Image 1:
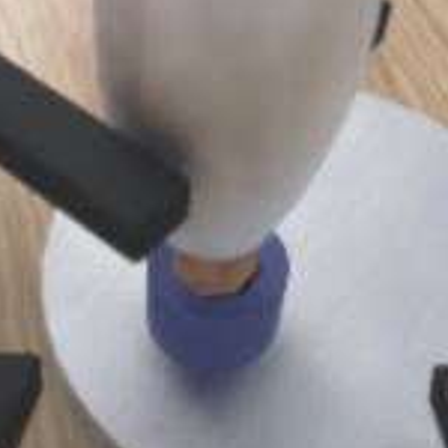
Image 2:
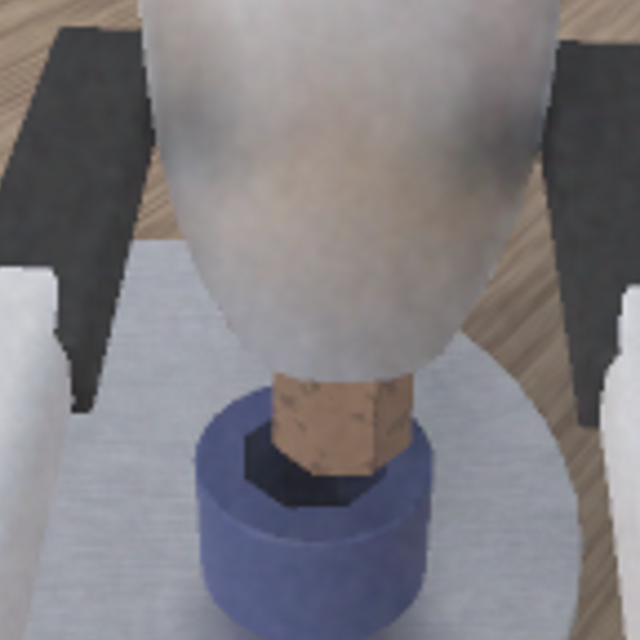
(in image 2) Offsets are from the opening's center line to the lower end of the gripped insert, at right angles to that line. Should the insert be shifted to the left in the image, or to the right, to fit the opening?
It should be shifted to the left.
